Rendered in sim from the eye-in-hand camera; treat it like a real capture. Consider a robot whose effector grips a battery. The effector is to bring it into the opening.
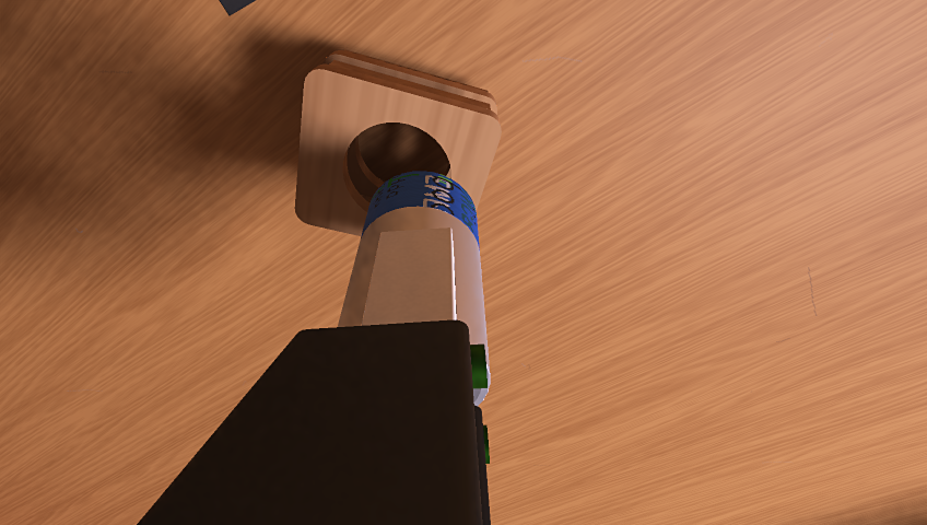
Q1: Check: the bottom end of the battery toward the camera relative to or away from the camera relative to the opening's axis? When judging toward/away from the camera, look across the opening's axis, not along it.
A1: away
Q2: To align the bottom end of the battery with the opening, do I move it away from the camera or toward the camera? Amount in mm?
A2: 6.1 mm toward
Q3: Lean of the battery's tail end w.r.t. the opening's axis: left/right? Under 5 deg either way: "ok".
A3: ok
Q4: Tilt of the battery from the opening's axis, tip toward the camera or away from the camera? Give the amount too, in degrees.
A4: 3 deg toward
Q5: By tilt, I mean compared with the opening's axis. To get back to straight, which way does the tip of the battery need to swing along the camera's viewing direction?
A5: Away from the camera
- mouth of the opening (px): (397, 176)
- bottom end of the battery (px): (422, 219)
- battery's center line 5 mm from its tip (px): (422, 228)
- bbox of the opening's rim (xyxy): [342, 122, 451, 222]
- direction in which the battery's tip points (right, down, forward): [-0.02, -0.62, 0.79]
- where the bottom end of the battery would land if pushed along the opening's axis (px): (425, 199)
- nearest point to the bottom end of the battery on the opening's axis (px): (392, 194)
